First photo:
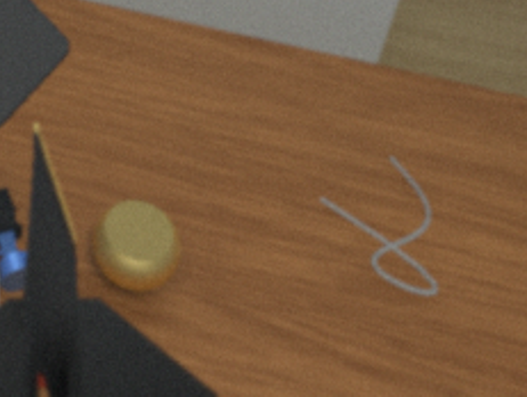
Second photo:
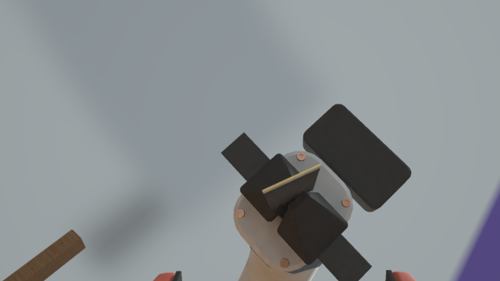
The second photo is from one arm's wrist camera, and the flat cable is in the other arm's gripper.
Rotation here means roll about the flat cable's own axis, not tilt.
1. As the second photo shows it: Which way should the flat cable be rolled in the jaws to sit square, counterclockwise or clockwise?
Counterclockwise

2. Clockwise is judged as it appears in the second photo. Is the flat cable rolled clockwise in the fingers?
Yes

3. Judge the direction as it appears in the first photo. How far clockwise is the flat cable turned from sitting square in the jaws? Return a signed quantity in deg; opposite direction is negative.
-18.7

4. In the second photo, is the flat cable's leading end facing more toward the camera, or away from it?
Toward

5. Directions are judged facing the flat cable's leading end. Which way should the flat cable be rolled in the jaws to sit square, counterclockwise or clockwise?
Counterclockwise
